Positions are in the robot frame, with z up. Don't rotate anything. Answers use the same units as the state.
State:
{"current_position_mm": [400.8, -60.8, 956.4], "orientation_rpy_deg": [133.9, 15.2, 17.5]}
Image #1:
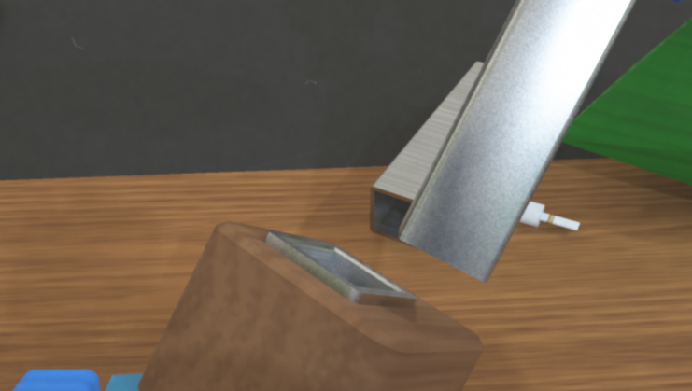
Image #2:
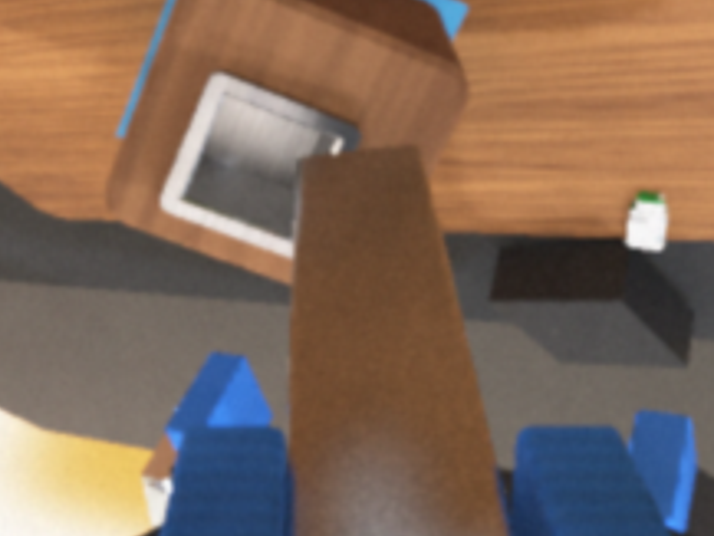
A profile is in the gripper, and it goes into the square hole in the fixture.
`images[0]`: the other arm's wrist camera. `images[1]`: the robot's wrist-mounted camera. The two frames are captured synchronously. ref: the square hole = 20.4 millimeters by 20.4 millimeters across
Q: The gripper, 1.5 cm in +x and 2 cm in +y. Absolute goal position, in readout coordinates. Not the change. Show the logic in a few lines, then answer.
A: Now at [400.8, -60.8, 956.4]
Move by [15.0, 20.0, 0.0]
x: 400.8 + 15.0 = 415.8
y: -60.8 + 20.0 = -40.8
z: 956.4 + 0.0 = 956.4
Final answer: [415.8, -40.8, 956.4]
